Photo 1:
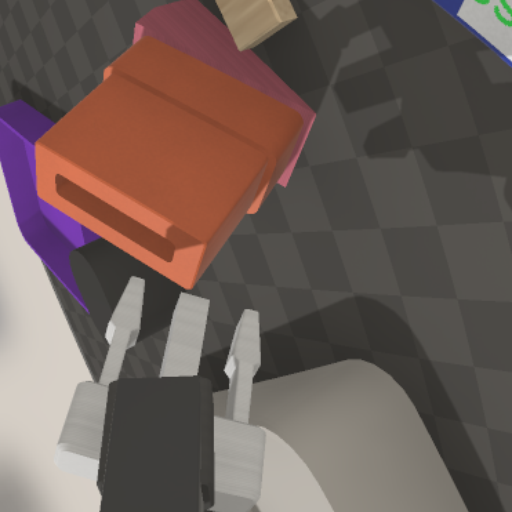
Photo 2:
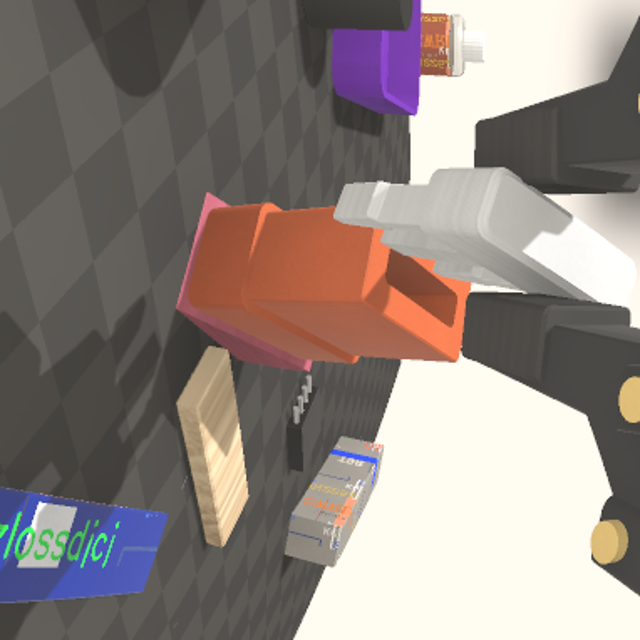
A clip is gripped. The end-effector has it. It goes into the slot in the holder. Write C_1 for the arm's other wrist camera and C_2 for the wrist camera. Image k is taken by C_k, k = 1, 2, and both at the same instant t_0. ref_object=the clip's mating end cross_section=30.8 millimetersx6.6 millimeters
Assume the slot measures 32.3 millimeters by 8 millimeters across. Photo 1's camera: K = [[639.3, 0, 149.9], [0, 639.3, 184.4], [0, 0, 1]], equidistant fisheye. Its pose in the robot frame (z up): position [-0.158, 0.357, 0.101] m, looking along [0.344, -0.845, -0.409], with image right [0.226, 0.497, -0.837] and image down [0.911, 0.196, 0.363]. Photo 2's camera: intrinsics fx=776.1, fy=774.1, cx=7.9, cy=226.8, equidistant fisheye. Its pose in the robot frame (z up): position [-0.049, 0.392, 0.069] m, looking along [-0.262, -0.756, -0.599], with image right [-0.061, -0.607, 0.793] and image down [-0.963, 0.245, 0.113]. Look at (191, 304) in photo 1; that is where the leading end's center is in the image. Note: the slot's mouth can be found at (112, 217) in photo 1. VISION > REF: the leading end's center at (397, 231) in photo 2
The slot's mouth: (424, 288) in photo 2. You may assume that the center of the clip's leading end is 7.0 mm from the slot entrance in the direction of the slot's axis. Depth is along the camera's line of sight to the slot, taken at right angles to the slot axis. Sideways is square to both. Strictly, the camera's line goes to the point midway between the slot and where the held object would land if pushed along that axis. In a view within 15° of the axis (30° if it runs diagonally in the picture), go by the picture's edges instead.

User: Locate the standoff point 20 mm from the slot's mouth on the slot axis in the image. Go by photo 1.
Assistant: (57, 279)
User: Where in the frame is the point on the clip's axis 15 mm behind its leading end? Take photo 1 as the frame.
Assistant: (181, 359)
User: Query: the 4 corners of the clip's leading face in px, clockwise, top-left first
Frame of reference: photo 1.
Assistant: (131, 275), (259, 312), (249, 331), (125, 296)
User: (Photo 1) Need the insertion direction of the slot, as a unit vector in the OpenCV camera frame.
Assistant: [0.54, -0.62, 0.57]
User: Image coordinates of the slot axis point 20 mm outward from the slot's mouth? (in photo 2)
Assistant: (510, 288)
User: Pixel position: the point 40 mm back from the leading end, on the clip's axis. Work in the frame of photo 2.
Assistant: (553, 248)
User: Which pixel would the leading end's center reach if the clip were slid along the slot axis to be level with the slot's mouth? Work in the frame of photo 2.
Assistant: (365, 233)
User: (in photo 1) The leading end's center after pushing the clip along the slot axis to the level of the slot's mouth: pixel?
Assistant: (208, 281)
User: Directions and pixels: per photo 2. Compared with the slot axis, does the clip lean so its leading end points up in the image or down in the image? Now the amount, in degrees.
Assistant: Up, 6°
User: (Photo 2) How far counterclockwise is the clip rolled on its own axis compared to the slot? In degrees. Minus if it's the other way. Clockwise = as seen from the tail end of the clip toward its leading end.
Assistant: -1
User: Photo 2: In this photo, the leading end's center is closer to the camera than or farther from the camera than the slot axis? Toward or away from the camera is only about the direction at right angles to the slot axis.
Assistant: Closer
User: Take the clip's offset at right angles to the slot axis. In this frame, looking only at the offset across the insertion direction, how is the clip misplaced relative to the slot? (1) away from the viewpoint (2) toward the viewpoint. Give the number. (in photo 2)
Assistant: 2
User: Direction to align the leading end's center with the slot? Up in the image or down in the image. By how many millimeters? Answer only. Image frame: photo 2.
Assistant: Down, 11.1 mm
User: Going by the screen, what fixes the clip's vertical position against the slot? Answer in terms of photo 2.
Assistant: Bring it lower
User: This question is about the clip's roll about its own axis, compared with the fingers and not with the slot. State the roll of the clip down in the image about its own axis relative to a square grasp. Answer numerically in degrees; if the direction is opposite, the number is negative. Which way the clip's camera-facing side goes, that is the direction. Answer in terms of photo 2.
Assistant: -20
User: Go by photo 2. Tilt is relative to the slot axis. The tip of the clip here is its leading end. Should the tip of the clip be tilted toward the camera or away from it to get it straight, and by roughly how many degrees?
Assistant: Toward the camera, 24°
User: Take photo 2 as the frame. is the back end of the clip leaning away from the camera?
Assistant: no
